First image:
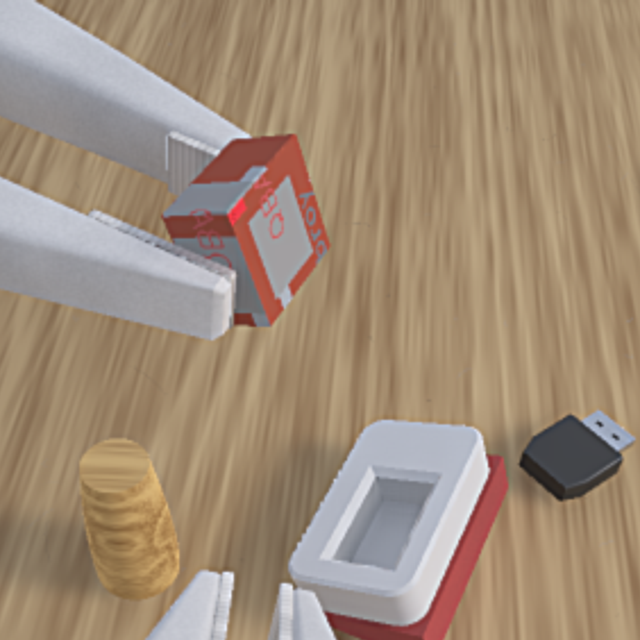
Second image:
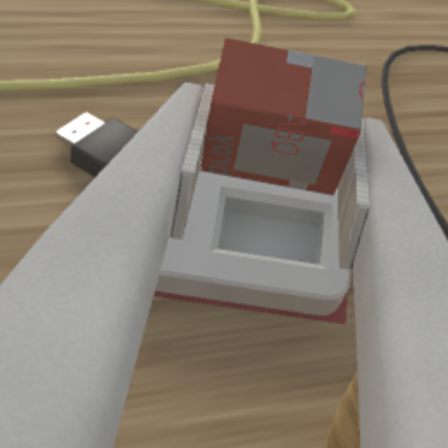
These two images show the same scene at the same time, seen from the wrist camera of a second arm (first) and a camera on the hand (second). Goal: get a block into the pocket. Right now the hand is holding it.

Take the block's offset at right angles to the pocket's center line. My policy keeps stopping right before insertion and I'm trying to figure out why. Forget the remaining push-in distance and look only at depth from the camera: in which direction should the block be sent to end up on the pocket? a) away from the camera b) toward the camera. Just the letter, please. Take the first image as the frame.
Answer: b

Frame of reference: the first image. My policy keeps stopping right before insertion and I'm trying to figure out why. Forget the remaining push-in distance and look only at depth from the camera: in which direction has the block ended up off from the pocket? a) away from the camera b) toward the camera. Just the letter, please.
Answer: a

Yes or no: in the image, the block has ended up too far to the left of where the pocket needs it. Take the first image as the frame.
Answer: Yes
